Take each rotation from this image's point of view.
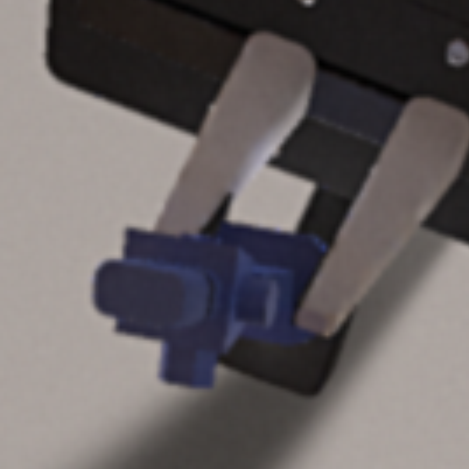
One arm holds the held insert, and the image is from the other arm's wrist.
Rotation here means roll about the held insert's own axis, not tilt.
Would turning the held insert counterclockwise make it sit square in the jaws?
no
